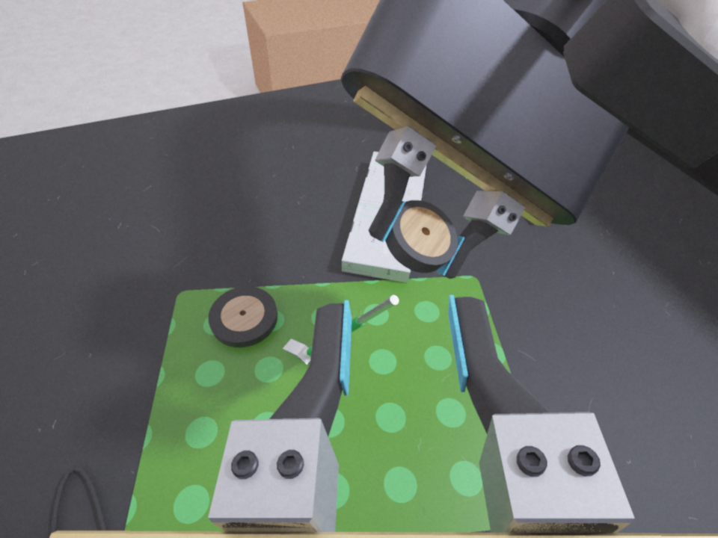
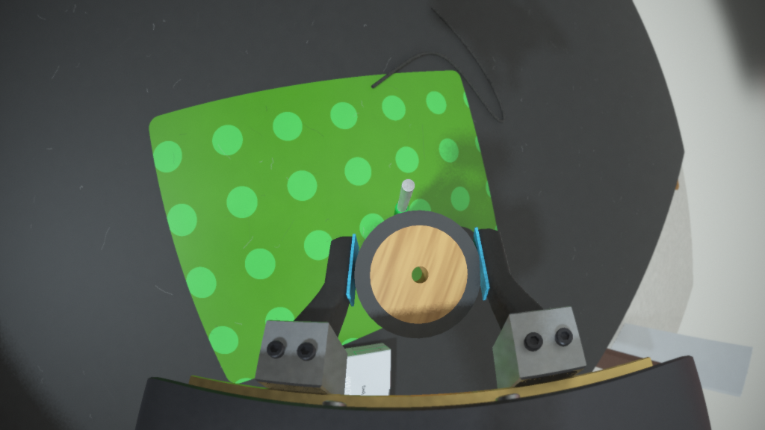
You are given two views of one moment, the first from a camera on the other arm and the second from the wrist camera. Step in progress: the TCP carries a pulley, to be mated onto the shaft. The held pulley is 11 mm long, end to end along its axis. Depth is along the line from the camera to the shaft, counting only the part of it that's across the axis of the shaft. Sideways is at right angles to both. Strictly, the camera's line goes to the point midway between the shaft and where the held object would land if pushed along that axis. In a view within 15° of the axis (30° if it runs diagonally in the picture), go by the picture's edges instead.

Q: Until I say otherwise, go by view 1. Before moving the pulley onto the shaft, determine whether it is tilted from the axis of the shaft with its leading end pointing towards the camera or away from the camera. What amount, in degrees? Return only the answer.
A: away, 0.1°
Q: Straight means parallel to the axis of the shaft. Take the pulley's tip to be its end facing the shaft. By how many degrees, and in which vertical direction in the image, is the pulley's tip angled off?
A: 4.3° down
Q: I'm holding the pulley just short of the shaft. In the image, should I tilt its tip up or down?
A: Up
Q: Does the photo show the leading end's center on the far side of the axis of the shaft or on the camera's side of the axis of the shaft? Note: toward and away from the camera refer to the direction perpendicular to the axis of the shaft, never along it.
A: far side
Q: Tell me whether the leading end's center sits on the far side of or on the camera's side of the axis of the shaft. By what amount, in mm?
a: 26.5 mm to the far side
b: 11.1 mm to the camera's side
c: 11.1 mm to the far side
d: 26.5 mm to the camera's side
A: a
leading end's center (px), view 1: [415, 241]
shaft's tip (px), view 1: [394, 299]
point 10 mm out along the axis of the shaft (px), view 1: [404, 293]
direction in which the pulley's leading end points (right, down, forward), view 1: [-0.37, 0.41, 0.84]
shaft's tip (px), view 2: [408, 185]
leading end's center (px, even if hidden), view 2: [414, 273]
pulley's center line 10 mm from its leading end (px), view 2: [419, 274]
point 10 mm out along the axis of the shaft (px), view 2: [410, 177]
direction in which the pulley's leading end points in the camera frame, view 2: [-0.06, 0.14, 0.99]
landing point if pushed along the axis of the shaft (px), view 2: [411, 273]
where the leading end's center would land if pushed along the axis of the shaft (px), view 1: [405, 249]
